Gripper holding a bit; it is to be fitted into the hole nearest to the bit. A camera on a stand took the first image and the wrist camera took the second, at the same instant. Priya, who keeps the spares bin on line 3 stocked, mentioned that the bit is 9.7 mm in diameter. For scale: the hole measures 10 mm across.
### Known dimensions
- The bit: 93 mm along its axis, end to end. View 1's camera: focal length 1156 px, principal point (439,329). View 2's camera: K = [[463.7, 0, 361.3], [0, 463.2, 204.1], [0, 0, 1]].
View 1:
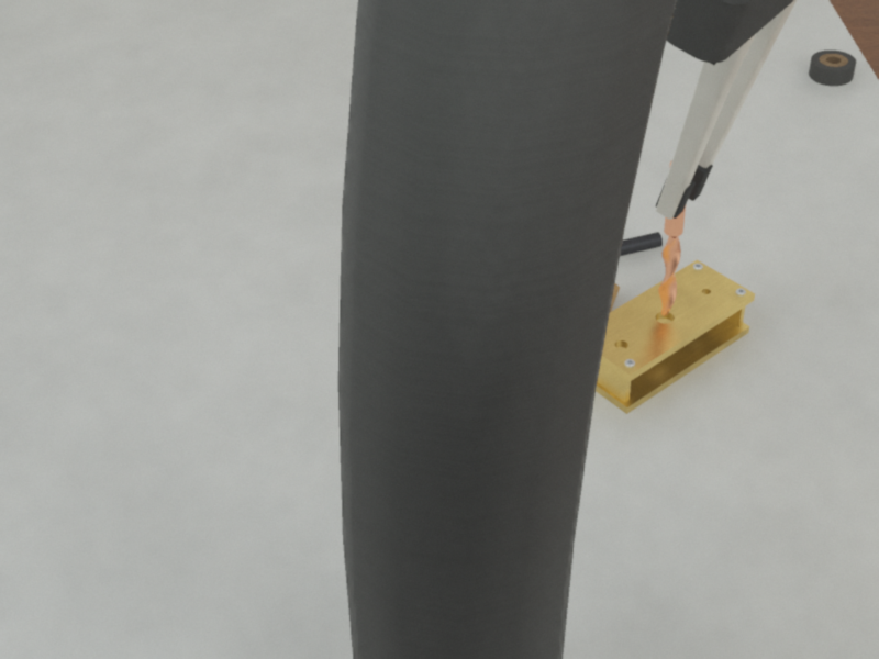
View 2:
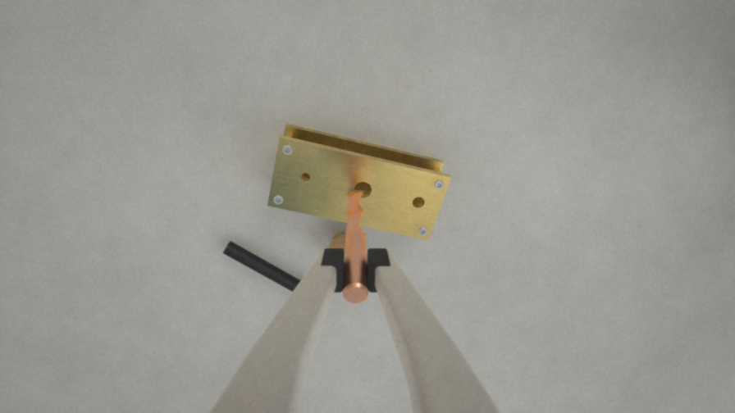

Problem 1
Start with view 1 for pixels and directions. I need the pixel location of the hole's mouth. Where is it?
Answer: (664,317)

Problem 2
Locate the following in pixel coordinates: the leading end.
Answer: (665,310)

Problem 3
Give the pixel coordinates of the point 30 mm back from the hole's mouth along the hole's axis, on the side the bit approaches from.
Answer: (669,273)

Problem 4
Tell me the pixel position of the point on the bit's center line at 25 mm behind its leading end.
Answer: (669,273)

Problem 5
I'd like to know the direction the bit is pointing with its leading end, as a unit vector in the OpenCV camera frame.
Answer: [0.05, 0.76, 0.65]

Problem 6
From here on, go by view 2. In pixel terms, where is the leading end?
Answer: (355,193)

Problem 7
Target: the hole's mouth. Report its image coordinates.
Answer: (362,189)

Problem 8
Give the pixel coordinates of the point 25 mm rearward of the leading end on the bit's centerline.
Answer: (355,214)

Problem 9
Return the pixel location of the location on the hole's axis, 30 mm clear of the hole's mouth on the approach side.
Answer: (363,213)

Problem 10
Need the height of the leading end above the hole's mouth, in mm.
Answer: 1

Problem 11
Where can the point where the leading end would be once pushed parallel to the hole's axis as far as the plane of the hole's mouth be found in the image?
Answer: (355,192)

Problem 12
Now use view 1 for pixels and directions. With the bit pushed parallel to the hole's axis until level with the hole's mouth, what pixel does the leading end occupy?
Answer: (665,312)

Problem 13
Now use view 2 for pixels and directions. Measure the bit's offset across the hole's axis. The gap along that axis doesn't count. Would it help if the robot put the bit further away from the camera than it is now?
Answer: No

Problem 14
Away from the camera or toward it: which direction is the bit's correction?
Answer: Toward the camera.

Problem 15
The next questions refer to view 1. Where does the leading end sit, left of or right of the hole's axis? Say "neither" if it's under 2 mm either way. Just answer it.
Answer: neither
